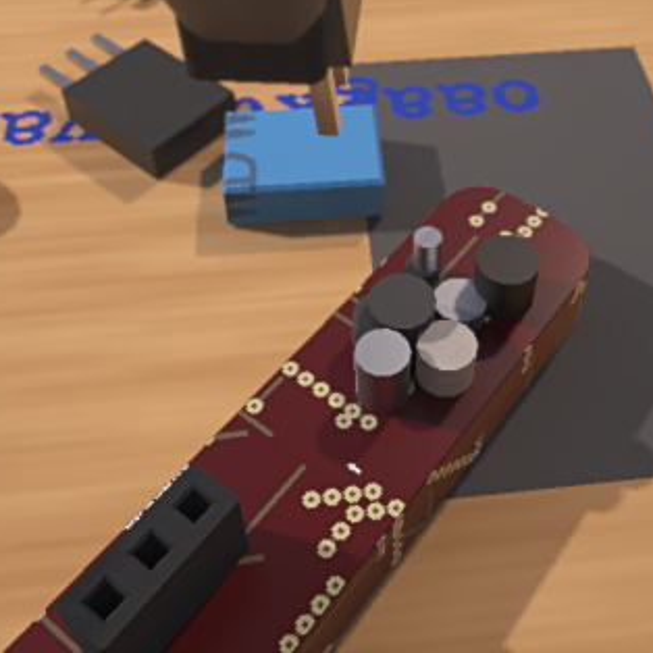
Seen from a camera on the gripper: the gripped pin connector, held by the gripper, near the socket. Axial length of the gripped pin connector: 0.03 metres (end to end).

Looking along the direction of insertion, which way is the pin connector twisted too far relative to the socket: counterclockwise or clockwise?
counterclockwise
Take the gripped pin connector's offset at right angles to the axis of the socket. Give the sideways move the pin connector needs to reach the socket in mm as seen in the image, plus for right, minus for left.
-20.8 mm
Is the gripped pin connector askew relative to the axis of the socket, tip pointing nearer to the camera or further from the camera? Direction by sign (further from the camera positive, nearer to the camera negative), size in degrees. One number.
4
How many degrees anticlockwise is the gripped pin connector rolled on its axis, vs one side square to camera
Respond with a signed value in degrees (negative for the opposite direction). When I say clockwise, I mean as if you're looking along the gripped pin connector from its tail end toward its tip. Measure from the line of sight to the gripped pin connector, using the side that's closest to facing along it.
-14
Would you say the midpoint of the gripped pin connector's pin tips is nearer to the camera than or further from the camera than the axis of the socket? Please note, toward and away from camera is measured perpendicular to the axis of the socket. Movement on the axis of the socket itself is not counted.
further
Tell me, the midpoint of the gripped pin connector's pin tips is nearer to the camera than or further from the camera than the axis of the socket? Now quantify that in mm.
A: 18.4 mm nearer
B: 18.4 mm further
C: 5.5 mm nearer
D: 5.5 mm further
B
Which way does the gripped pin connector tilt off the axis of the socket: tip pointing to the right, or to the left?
right
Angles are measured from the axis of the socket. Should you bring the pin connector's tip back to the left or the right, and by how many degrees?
The left, 6°
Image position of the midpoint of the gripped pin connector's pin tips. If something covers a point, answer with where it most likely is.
(337, 78)
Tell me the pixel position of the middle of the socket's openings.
(151, 550)
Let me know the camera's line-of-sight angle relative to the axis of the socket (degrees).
26
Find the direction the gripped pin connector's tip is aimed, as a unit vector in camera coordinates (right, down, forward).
[0.07, 0.64, 0.77]
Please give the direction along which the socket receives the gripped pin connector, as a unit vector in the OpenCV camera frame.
[-0.02, 0.71, 0.71]
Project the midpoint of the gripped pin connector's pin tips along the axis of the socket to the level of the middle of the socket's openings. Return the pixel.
(346, 327)
